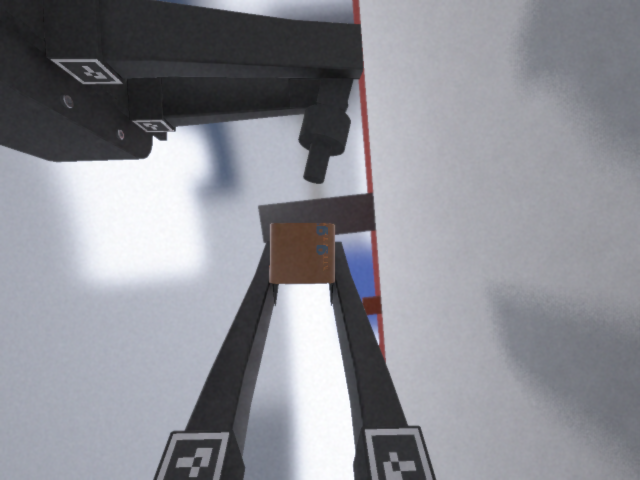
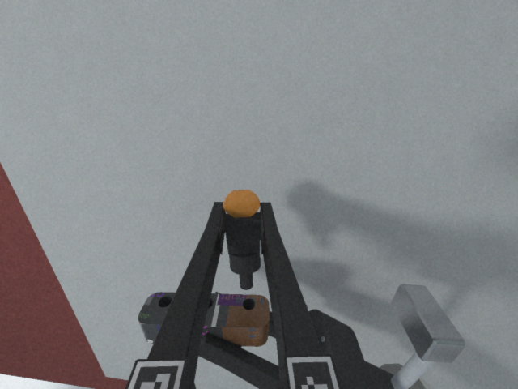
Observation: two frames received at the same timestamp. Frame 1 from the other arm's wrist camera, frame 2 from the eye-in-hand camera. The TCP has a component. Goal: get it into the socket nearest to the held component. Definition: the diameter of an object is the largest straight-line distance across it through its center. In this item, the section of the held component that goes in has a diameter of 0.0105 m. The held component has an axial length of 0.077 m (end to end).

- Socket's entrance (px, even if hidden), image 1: (313, 225)
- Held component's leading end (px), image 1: (313, 180)
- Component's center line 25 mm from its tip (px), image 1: (324, 131)
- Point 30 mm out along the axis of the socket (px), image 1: (313, 163)
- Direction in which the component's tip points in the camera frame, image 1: [-0.22, 0.97, -0.09]
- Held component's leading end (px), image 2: (246, 285)
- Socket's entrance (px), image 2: (248, 304)
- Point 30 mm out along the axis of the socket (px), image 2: (248, 278)
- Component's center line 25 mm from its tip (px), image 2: (244, 257)
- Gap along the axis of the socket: 22 mm
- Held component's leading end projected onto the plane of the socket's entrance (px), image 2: (246, 304)
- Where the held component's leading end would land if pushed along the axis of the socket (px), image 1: (313, 226)
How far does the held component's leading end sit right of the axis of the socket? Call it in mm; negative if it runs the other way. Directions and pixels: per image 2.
-2
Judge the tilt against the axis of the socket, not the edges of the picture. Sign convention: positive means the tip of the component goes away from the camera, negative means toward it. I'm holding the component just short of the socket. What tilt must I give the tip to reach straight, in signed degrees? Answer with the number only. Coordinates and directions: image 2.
13
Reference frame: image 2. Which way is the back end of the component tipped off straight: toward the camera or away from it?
The back end is tipped away from the camera.
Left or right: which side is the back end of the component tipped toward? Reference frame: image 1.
Right
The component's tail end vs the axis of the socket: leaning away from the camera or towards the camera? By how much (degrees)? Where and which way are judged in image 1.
4° away
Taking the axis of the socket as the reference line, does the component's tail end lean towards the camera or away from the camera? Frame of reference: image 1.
Away
